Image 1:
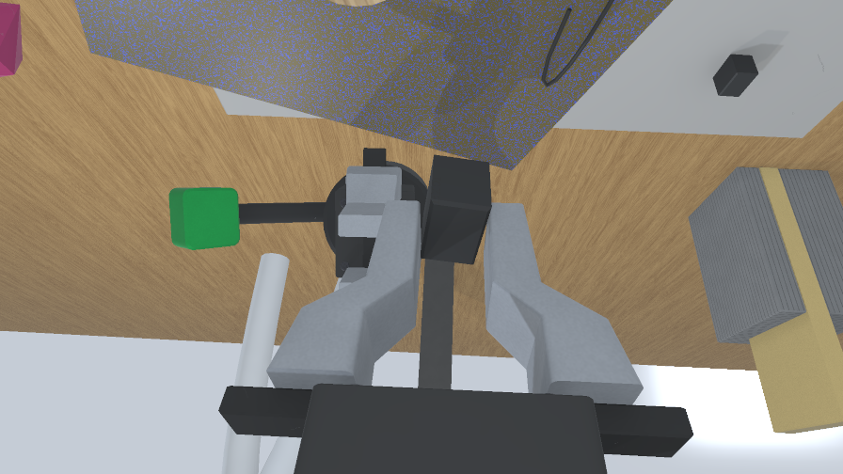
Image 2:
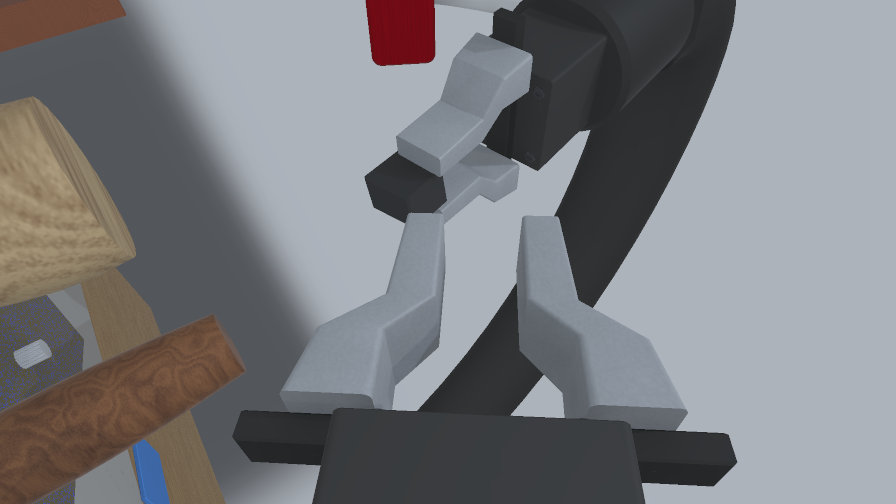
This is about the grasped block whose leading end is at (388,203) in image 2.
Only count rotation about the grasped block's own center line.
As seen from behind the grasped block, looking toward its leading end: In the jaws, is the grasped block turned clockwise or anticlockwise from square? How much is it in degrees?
8° clockwise
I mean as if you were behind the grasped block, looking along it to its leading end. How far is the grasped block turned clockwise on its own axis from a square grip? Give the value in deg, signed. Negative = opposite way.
8
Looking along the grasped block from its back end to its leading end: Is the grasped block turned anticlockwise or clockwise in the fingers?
Clockwise
